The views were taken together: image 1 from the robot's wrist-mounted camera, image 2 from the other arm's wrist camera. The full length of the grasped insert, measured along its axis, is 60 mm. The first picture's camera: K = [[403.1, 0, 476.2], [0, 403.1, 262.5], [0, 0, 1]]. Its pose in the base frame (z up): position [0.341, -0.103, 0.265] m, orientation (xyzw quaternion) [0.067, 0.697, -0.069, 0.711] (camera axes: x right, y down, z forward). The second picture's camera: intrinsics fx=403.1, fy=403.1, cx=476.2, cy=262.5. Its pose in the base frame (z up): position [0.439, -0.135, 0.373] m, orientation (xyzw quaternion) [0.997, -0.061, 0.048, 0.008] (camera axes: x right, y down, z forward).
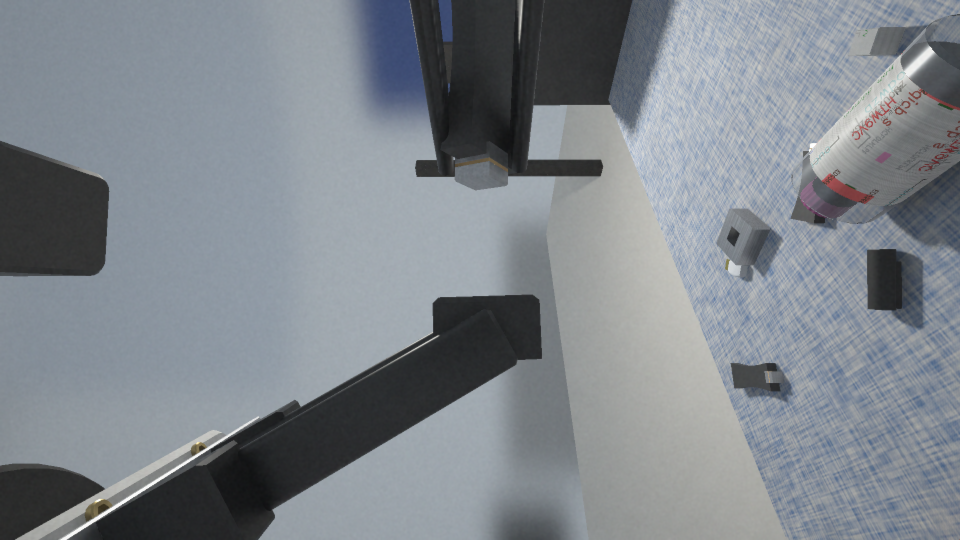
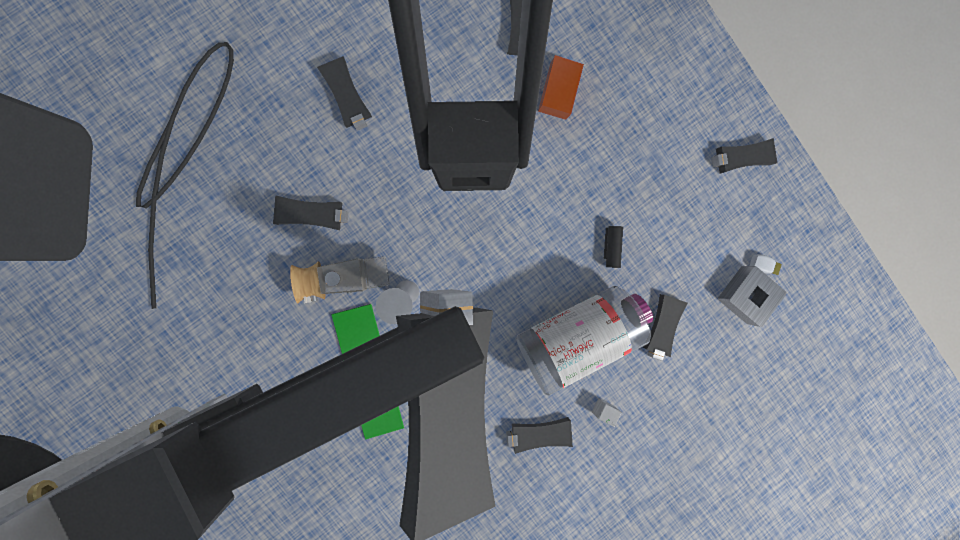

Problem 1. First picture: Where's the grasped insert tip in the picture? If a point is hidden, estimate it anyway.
[481, 183]
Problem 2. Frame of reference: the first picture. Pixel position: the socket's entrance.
[483, 296]
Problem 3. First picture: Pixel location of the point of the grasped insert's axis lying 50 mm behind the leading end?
[484, 3]
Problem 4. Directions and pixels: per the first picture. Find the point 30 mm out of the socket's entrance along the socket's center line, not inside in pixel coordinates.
[479, 188]
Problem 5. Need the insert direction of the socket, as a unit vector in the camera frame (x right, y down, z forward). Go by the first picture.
[0.03, 1.00, -0.09]
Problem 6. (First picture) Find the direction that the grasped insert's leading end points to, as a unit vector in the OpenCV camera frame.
[-0.01, 1.00, -0.08]
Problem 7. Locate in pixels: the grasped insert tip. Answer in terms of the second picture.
[445, 291]
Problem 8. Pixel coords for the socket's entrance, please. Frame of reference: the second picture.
[470, 181]
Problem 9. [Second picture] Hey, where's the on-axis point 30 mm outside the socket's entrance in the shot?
[472, 294]
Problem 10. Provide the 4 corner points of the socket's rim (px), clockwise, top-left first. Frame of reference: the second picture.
[450, 177], [491, 176], [489, 185], [452, 186]
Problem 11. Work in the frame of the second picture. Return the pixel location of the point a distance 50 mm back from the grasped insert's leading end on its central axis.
[448, 477]
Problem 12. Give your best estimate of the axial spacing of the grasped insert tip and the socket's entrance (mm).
29.1 mm
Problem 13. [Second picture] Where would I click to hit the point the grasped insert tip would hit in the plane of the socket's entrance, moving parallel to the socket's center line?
[444, 182]
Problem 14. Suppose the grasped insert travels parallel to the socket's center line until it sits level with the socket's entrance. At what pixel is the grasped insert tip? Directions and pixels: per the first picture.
[485, 295]
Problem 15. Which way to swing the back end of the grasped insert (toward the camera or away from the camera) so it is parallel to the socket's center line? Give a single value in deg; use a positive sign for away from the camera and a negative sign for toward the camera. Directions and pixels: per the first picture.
0
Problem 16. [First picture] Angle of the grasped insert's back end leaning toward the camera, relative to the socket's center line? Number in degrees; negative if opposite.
0
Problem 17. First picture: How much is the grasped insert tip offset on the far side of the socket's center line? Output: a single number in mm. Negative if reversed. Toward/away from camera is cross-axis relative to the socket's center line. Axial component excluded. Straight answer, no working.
-7.1
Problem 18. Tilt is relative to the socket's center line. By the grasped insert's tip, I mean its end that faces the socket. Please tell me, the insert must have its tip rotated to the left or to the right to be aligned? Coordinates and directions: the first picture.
To the right.
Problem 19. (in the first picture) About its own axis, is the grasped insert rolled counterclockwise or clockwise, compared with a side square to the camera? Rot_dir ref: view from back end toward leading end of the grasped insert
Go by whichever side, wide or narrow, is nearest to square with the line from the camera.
clockwise
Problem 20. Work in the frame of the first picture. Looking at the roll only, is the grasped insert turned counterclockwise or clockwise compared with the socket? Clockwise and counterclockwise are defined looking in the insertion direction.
clockwise
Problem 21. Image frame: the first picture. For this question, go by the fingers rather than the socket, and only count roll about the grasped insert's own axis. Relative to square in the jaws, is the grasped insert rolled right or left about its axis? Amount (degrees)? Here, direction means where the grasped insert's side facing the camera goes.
left, 29°
